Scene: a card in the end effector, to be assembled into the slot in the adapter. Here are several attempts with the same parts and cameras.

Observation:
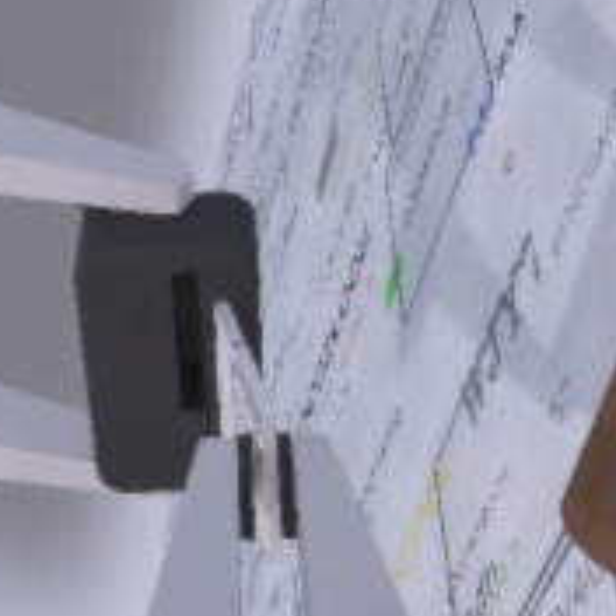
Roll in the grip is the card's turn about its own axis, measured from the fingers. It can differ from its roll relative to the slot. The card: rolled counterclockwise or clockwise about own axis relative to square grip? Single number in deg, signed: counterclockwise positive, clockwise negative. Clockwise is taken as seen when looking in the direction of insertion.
1
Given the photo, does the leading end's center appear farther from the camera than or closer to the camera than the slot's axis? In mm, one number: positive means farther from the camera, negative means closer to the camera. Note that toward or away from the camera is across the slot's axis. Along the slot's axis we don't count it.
4.0
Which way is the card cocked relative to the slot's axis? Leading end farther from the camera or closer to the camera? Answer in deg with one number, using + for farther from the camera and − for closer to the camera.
7
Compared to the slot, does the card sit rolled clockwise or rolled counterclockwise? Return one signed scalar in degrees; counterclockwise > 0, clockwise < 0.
0
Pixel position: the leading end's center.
(224, 371)
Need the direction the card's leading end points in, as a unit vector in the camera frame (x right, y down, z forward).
[-0.20, -0.42, 0.89]

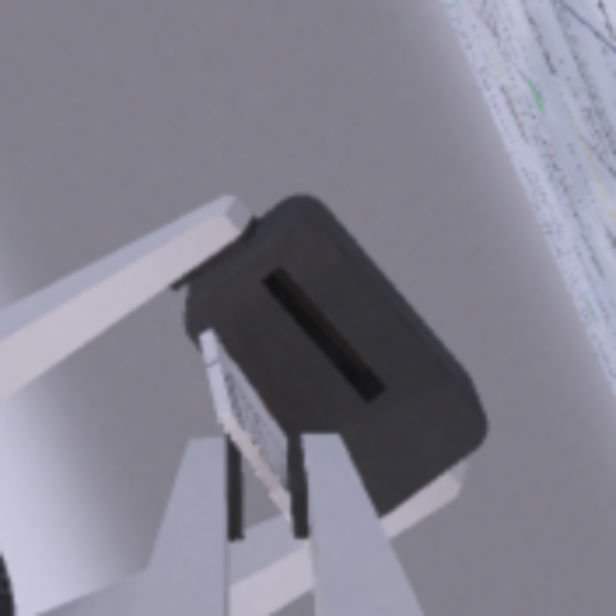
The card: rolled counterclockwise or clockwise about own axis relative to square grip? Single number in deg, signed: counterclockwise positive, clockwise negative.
30
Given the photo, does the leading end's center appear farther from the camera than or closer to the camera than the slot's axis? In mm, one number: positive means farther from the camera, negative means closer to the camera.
7.9
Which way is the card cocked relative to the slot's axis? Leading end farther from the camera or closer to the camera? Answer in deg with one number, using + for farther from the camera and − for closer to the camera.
-1
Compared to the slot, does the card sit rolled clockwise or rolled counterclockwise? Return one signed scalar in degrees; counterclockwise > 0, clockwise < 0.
-8
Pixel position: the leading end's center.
(247, 393)
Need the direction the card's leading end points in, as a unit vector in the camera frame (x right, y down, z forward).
[-0.10, -0.29, 0.95]

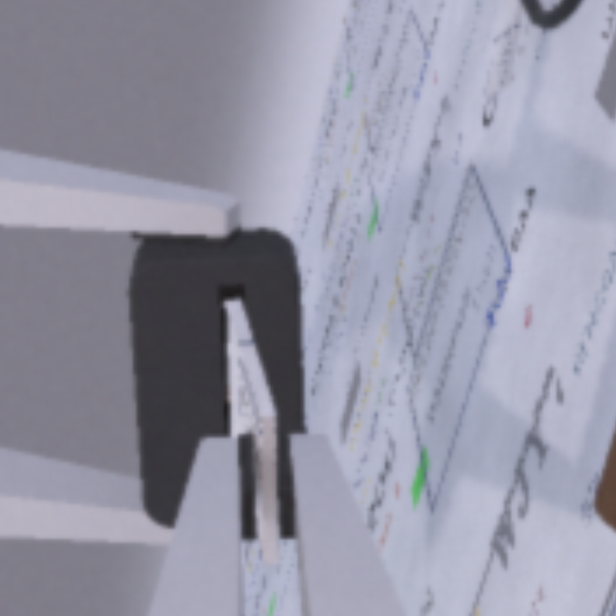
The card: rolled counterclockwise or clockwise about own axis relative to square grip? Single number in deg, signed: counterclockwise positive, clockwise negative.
-1
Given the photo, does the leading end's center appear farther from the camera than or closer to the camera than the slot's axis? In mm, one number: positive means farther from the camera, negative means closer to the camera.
-3.4
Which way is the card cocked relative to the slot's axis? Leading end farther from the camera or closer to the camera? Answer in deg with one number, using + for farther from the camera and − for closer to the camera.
-8
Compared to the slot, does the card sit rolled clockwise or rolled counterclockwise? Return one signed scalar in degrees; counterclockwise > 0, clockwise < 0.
0
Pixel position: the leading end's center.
(235, 369)
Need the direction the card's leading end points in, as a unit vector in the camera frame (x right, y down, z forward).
[-0.14, -0.43, 0.89]

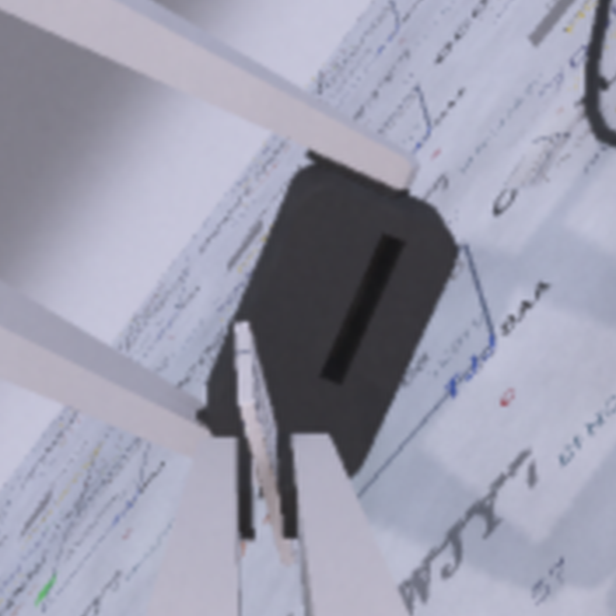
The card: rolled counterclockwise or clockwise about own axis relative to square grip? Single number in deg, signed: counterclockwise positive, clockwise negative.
11
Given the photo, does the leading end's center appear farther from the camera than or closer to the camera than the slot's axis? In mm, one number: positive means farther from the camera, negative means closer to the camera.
6.3
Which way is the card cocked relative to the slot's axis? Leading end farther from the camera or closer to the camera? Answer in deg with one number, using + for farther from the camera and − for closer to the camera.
0
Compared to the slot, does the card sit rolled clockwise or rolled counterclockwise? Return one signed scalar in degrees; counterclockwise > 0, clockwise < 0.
35
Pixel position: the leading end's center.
(260, 394)
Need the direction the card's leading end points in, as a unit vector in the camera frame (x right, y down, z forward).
[-0.01, -0.28, 0.96]

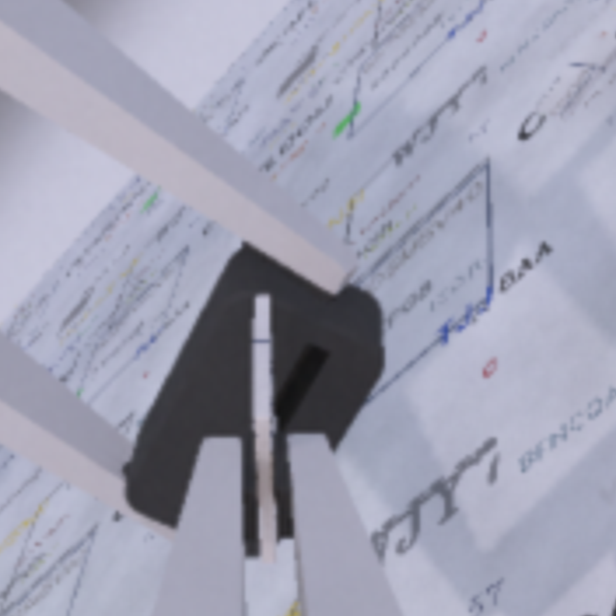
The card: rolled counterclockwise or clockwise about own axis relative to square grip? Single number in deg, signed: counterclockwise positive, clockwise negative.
0
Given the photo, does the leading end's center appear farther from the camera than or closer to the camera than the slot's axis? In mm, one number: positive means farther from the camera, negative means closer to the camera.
-9.8
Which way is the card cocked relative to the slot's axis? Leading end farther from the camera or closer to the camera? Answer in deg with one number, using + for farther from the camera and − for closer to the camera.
0
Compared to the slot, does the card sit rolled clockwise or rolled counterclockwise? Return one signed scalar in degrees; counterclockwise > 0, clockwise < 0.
27
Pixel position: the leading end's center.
(264, 364)
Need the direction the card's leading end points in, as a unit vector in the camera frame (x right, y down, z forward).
[0.02, -0.46, 0.89]
